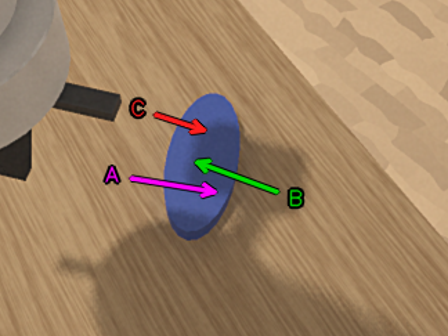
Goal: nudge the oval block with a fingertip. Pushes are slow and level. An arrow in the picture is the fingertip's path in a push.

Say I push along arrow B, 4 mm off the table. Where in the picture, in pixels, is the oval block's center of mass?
(202, 163)

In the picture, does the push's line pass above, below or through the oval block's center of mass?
Through it

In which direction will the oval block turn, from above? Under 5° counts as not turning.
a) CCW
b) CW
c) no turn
c
